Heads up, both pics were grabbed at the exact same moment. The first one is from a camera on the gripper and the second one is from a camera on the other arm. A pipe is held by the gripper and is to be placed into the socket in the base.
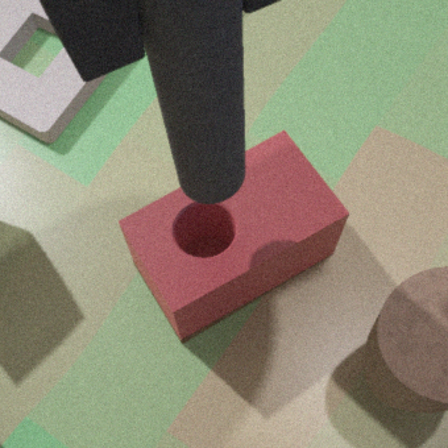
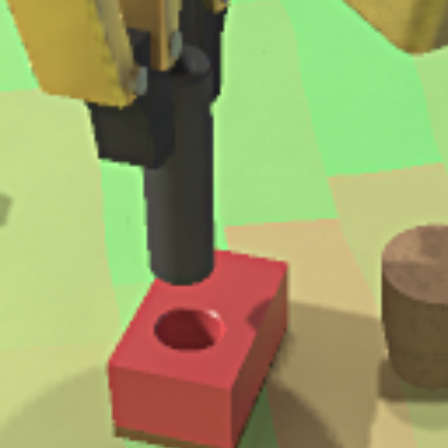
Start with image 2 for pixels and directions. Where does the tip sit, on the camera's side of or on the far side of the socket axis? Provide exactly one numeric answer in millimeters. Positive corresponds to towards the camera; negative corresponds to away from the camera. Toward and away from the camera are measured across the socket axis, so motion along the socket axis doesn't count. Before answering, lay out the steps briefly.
Image 2: tip at (182, 263), socket at (189, 328)
Image 1: tip at (211, 173), socket at (204, 228)
Let g be the gap along the axis, d the offset away from image 2's camera, and s the offset to the right in image 2
s ≈ -0.8 mm
In image 2 it looks 13.6 mm out along the axis: 0.79 g + 0.62 d = 13.6
In image 1 it looks 2.5 mm across the axis (right is positive): 0.7 d + 0.72 s = 2.5
Solving: g = 13.8 mm, d = 4.4 mm
=> -4.4

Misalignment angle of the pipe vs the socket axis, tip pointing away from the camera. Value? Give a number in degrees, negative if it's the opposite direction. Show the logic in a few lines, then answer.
If it were straight, the pipe would be seen about 55° from end-on
It's seen about 50° from end-on
Its back end leans 55 - 50 = 5° towards the camera, so its tip points away from the camera
=> 5

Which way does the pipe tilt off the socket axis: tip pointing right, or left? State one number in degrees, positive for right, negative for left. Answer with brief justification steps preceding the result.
Tip at (182, 263)
30 mm back along its center line: (176, 142)
If it were straight, that would be at (174, 134)
The difference has a component of 2.0 px right
At about 5.11 px/mm, that's 2.0 / 5.11 = 0.4 mm
Its back end leans asin(0.4 / 30) = 1° that way, so its tip points left
=> -1
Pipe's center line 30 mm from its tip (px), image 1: (193, 43)
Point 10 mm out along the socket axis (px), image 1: (202, 201)
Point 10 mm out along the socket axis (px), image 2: (187, 290)
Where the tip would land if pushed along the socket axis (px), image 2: (185, 316)
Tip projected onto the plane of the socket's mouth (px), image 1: (214, 214)
